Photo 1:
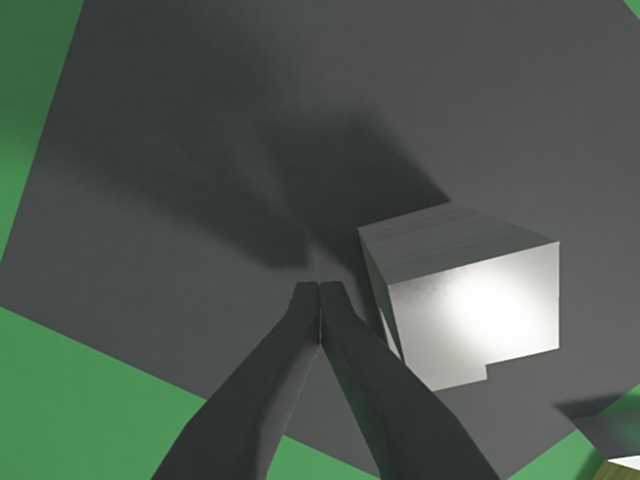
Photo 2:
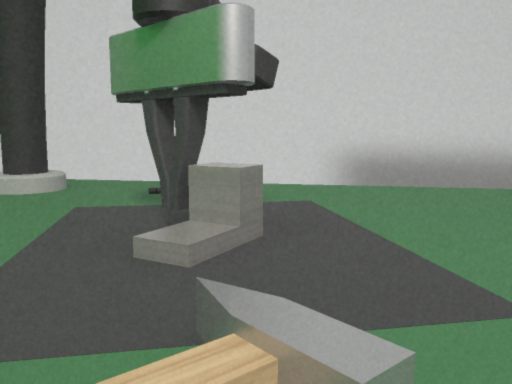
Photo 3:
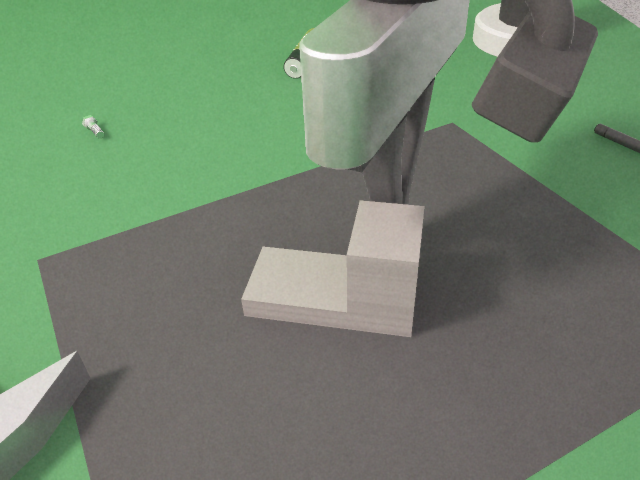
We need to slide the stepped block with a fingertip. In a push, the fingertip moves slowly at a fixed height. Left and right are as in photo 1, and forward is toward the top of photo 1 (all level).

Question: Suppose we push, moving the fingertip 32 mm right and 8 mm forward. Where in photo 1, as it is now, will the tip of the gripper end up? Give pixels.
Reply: (405, 279)

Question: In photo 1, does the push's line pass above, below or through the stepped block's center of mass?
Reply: Above it

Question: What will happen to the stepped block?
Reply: It slides, and turns clockwise by about 25° (seen from above).

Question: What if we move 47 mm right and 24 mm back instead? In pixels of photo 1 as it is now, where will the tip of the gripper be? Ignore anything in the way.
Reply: (433, 349)

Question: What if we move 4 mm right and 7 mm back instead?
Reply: (329, 314)

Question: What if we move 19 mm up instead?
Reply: (320, 330)
